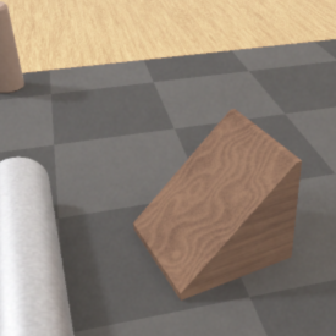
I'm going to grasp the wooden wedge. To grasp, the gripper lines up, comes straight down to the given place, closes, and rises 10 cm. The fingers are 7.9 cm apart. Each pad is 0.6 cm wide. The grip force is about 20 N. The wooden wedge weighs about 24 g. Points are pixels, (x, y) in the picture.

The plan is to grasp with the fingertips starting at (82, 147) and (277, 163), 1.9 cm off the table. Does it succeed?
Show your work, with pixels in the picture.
Way in: clear.
The fingers overlap it by 2.1 cm from their tips.
They only catch its edge, so the first finger pushes it aside.
Answer: No.
